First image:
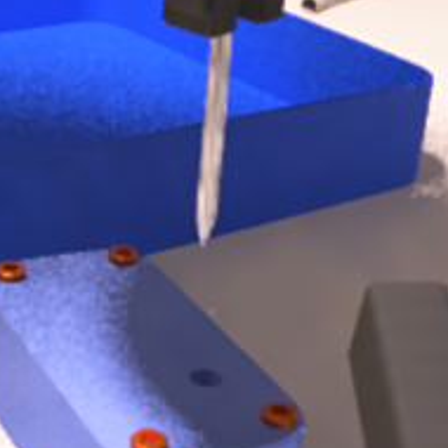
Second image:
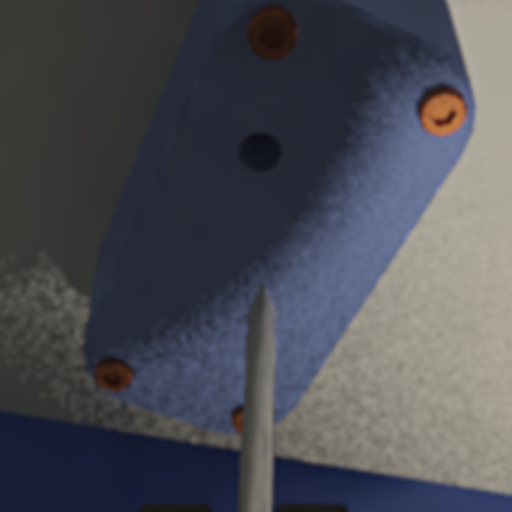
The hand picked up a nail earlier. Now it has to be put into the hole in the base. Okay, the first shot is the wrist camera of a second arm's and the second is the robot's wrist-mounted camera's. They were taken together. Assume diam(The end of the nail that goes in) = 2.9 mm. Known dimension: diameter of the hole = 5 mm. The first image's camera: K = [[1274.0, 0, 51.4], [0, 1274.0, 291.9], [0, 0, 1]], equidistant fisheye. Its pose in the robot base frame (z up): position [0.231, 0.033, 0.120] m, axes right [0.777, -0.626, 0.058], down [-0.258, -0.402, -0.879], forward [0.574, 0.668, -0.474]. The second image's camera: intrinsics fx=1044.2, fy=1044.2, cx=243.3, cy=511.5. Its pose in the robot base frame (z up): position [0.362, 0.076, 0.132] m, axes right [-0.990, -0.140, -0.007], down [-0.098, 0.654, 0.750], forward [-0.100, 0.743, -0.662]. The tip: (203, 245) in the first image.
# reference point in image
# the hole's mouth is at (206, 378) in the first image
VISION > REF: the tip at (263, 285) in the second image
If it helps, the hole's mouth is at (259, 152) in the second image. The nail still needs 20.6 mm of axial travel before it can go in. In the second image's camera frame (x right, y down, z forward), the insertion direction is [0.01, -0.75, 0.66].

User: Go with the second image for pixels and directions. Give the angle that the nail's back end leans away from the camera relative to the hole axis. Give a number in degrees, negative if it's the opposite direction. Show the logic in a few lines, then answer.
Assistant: If it were straight, the nail would be seen about 36° from end-on
It's seen about 39° from end-on
Its back end leans 39 - 36 = 3° further from the camera, so its tip points nearer to the camera
Answer: 3
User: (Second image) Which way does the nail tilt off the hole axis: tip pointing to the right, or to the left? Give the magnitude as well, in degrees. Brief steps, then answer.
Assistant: Tip at (263, 285)
20 mm back along its center line: (257, 425)
If it were straight, that would be at (264, 417)
The difference has a component of 6.6 px to the left
At about 10.87 px/mm, that's 6.6 / 10.87 = 0.6 mm
Its back end leans asin(0.6 / 20) = 2° that way, so its tip points to the right
Answer: right, 2 deg
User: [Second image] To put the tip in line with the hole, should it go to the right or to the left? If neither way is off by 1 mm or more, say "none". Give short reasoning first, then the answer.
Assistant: Tip at (263, 285), hole at (259, 152)
Gap along the axis ≈ 20.6 mm
Pushed straight in, it lands at (262, 178)
Its miss has a component of 2.2 px to the right
Scale that way ≈ 8.61 px/mm
Offset = 2.2 / 8.61 = 0.3 mm
Answer: none
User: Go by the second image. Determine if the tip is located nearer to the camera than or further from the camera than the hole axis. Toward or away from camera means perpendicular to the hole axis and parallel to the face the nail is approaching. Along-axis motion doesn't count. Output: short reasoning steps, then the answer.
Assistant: The second image: tip at (263, 285), hole at (259, 152)
The first image: tip at (203, 245), hole at (206, 378)
Let g be the gap along the axis, d the offset away from the second image's camera, and s the offset to the right in the second image
s ≈ 0.3 mm
In the second image it looks 13.1 mm out along the axis: 0.49 g + 0.87 d = 13.1
In the first image it looks 18.4 mm out along the axis: 0.85 g + 0.27 d - 0.44 s = 18.4
Solving: g = 20.7 mm, d = 3.4 mm
Answer: further
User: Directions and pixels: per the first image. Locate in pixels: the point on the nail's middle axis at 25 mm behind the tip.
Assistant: (218, 74)
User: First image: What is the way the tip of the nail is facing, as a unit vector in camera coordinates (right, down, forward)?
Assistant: [-0.04, 0.91, 0.42]
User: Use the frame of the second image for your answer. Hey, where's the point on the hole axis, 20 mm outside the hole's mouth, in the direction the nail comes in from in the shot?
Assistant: (260, 254)
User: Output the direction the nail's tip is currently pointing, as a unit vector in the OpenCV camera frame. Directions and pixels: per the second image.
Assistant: [0.04, -0.78, 0.62]
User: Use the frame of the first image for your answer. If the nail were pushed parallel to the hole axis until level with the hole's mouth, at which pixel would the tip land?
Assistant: (187, 370)
